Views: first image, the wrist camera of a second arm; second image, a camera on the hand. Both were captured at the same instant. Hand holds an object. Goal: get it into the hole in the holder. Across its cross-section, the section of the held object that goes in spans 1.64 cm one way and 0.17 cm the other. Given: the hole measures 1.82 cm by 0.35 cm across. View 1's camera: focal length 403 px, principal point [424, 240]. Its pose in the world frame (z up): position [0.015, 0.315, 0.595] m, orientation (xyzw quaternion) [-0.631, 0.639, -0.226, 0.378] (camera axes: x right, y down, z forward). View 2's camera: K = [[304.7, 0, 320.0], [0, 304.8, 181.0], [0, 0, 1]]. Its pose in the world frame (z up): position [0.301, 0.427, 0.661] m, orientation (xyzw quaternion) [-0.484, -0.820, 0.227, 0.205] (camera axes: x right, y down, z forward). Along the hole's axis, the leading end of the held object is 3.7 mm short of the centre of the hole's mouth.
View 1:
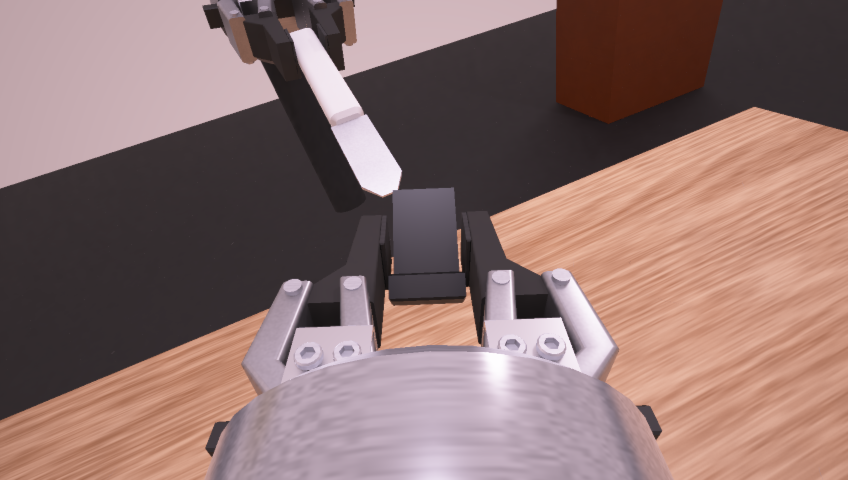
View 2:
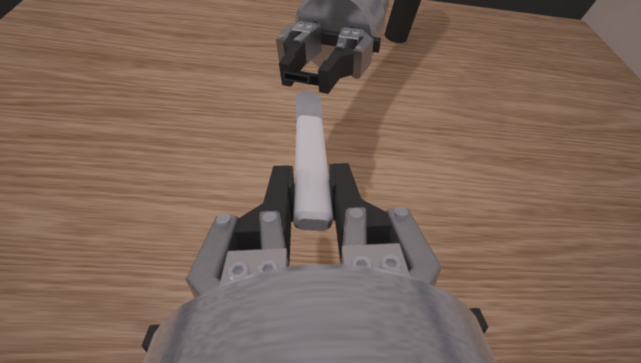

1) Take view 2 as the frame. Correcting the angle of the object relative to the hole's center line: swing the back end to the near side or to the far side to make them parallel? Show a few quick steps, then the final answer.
Leading end at [308, 91]
50 mm back along its center line: [309, 124]
If it were straight, that would be at [277, 93]
The difference has a component of 27.3 px to the near side
At about 1.6 px/mm, that's 27.3 / 1.6 = 17.1 mm
Its back end leans asin(17.1 / 50) = 20° that way, so its leading end points to the far side
Answer: Far side

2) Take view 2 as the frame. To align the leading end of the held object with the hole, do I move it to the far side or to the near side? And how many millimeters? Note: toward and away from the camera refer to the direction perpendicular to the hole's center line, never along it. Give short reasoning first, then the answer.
View 2: leading end at [308, 91], hole at [295, 77]
View 1: leading end at [390, 193], hole at [423, 192]
Let g be the gap along the axis, d the offset away from view 2's camera, and s the offset downward in view 2
s ≈ 9.4 mm
In view 2 it looks -9.1 mm out along the axis: 0.39 g + 0.92 d - 0.05 s = -9.1
In view 1 it looks 0.1 mm out along the axis: 0.9 g - 0.07 d - 0.42 s = 0.1
Solving: g = 3.6 mm, d = -10.9 mm
Answer: Far side, 10.9 mm

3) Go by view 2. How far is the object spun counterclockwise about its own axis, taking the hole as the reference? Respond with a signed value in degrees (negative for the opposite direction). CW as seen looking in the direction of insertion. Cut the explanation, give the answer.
-1

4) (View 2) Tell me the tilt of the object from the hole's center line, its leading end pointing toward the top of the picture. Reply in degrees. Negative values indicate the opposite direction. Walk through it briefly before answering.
Leading end at [308, 91]
50 mm back along its center line: [309, 124]
If it were straight, that would be at [277, 93]
The difference has a component of 31.2 px toward the bottom of the picture
At about 1.77 px/mm, that's 31.2 / 1.77 = 17.6 mm
Its back end leans asin(17.6 / 50) = 21° that way, so its leading end points toward the top of the picture
Answer: 21
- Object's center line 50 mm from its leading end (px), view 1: [347, 119]
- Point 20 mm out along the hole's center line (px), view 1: [421, 142]
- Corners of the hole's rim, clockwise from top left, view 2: [284, 73], [307, 77], [307, 82], [284, 78]
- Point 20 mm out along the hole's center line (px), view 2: [284, 77]
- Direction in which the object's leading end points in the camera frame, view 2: [-0.05, -0.62, 0.78]
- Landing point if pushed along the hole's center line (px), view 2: [309, 91]
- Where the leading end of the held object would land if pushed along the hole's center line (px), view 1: [390, 203]

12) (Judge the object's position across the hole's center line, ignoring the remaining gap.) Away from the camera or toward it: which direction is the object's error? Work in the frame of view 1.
Away from the camera.
